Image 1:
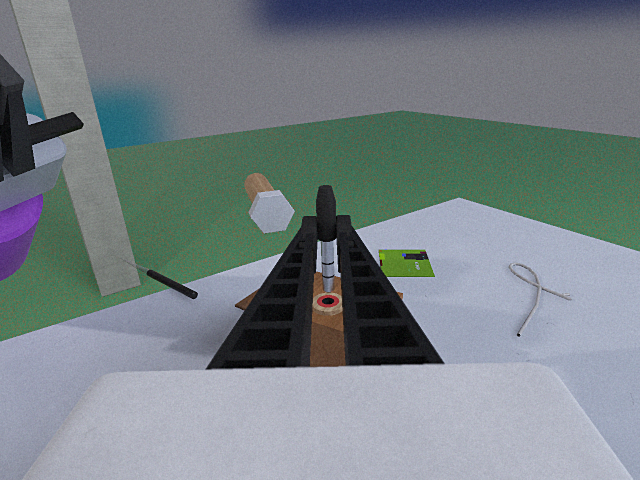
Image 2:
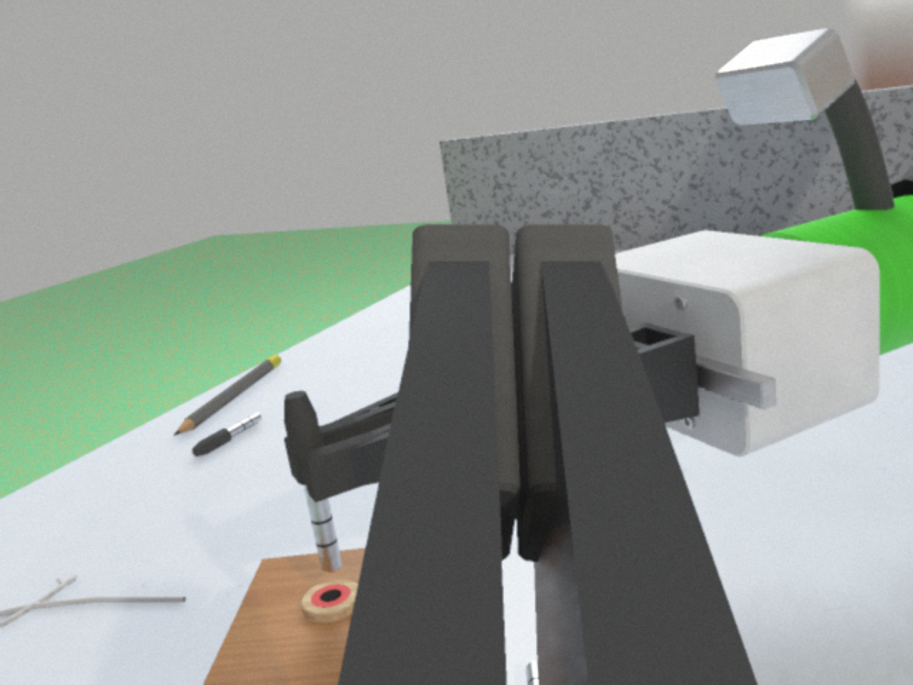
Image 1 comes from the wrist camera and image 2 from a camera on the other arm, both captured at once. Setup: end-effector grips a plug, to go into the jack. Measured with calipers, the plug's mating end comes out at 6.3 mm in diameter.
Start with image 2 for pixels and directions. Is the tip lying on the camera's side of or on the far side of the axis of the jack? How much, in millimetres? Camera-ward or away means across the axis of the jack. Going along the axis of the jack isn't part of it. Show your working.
Image 2: tip at [332, 568], jack at [330, 595]
Image 1: tip at [328, 290], jack at [328, 301]
Let g be the gap along the axis, d the offset away from image 2's camera, and s the offset to the right in image 2
s ≈ 2.0 mm
In image 2 it looks 7.4 mm out along the axis: 0.85 g + 0.52 d = 7.4
In image 1 it looks 0.6 mm across the axis (right is positive): 0.97 d - 0.24 s = 0.6
Solving: g = 8.0 mm, d = 1.1 mm
Final answer: Far side, 1.1 mm

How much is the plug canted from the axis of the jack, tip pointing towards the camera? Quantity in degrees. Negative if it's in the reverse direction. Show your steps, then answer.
If it were straight, the plug would be seen about 60° from end-on
It's seen about 60° from end-on
Its top leans 60 - 60 = 0°
Final answer: 0

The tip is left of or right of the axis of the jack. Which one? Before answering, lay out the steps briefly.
Tip at [332, 568], jack at [330, 595]
Gap along the axis ≈ 8.0 mm
Pushed straight in, it lands at [337, 591]
Its miss has a component of 7.0 px right
Scale that way ≈ 3.41 px/mm
Offset = 7.0 / 3.41 = 2.1 mm
Final answer: Right
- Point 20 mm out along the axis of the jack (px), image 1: [326, 268]
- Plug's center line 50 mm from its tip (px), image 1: [325, 198]
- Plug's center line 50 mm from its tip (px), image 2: [299, 413]
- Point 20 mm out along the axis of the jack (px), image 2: [318, 536]
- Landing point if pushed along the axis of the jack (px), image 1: [329, 303]

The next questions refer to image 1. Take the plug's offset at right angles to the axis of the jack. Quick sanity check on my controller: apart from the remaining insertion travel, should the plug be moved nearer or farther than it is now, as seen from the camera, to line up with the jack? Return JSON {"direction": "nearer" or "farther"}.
{"direction": "farther"}

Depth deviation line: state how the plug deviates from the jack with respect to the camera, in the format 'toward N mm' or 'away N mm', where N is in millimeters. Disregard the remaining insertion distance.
toward 2.2 mm

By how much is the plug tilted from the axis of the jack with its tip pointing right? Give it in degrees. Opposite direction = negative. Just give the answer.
0
